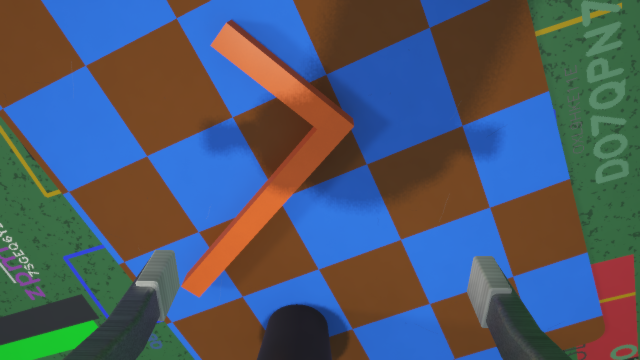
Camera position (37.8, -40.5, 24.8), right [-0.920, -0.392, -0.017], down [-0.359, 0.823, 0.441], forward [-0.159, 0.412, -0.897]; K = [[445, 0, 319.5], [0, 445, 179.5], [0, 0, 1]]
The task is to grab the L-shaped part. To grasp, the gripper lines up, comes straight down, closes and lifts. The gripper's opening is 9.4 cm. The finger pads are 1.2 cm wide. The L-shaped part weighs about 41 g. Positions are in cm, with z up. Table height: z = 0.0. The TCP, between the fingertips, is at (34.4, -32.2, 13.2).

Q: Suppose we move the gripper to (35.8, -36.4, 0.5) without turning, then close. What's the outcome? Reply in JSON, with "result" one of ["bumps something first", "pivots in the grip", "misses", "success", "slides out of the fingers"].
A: {"result": "bumps something first"}

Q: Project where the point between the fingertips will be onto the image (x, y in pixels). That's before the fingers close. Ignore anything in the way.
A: (332, 55)

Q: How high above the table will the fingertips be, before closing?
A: 0.5 cm
